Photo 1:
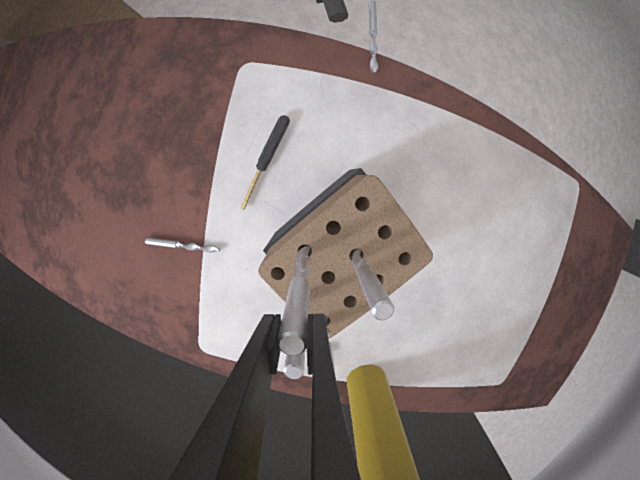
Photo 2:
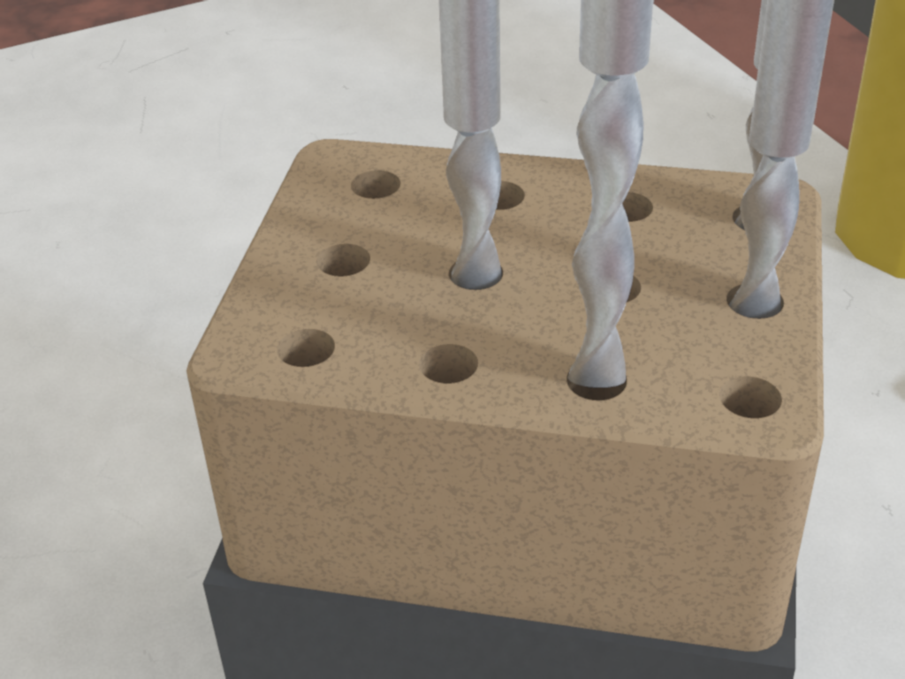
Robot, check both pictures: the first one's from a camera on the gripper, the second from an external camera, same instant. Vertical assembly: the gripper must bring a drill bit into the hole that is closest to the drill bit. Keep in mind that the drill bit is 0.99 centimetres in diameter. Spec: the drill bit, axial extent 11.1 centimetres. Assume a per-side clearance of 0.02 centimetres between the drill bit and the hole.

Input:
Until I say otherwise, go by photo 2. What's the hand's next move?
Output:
It's lined up and straight, so push it straight in.
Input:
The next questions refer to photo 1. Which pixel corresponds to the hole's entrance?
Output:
[304, 251]
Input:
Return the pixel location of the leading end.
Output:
[304, 251]
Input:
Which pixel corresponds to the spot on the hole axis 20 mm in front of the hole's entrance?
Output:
[303, 260]
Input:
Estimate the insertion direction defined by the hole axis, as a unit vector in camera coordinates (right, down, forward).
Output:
[-0.02, -0.24, 0.97]
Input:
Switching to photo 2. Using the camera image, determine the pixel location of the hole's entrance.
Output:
[596, 379]
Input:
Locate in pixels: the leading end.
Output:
[596, 378]
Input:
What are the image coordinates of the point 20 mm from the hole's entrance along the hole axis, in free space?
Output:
[601, 289]
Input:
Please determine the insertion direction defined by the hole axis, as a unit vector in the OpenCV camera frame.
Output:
[0.03, 0.76, 0.65]
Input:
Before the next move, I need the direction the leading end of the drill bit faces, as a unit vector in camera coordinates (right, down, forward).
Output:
[0.03, 0.75, 0.66]
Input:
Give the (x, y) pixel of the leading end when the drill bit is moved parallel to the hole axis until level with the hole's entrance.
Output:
[596, 379]
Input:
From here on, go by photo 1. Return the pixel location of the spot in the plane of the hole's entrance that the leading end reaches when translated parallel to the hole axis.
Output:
[304, 251]
